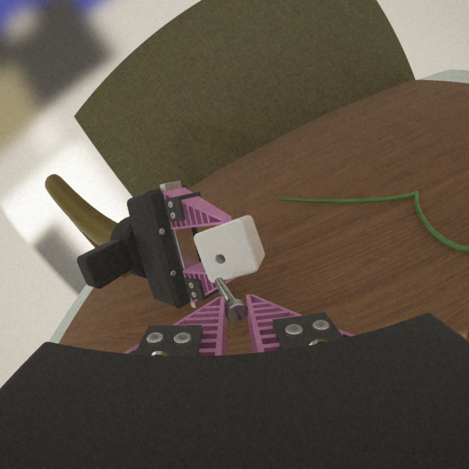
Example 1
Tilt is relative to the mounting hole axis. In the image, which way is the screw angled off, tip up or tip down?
Tip up

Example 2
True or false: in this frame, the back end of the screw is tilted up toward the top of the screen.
False

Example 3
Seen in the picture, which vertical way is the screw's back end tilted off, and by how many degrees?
Down, 2°

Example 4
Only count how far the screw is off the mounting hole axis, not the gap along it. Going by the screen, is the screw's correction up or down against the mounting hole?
The correction is up on the screen.

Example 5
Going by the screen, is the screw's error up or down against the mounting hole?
The error is down on the screen.

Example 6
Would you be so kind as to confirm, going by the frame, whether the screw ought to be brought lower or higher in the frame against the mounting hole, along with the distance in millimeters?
Higher, 10.7 mm

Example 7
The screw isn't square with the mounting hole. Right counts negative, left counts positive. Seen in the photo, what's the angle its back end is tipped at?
-30°

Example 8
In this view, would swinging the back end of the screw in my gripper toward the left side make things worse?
No

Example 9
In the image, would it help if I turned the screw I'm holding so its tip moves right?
Yes

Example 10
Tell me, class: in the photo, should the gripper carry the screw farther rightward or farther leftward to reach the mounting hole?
It should carry it farther leftward.

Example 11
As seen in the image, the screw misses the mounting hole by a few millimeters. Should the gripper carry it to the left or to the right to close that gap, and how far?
To the left, 1.0 mm

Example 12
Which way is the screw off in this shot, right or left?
It's off to the right.
